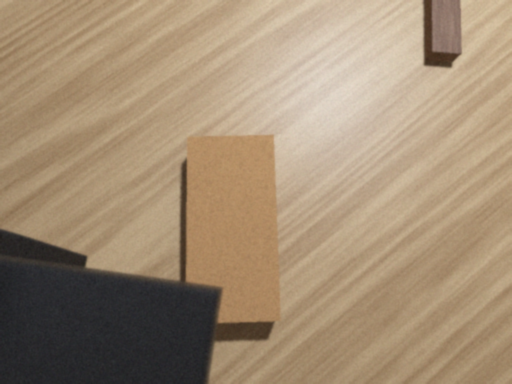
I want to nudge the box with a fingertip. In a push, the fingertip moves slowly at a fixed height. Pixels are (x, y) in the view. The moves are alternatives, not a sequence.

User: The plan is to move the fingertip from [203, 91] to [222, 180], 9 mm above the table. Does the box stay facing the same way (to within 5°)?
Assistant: Yes

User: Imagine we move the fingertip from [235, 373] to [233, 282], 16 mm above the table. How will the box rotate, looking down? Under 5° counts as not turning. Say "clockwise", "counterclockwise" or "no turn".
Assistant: no turn

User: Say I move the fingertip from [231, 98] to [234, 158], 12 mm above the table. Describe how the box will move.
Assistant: It slides along with almost no turn.

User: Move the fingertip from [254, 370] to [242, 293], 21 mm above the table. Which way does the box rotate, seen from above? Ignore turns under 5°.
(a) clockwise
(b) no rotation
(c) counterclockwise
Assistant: b

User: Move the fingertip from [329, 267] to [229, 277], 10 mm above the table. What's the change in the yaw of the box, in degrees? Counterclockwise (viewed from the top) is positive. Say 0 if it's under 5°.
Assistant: -27

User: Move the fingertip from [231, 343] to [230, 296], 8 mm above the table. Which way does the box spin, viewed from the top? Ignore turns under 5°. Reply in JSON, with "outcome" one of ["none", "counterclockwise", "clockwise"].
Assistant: {"outcome": "none"}
